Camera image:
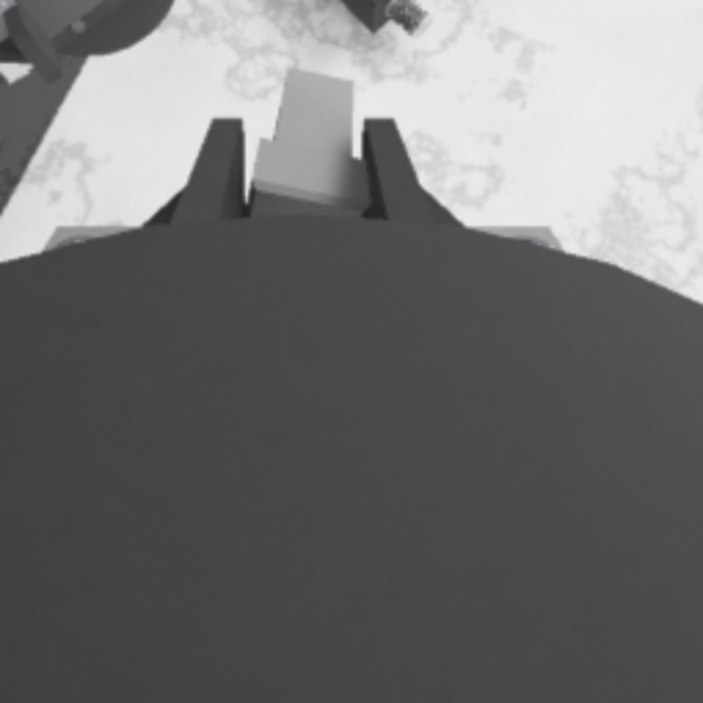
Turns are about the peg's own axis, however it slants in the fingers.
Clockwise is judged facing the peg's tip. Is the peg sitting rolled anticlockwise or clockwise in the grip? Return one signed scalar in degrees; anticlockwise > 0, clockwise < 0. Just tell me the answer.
11.7
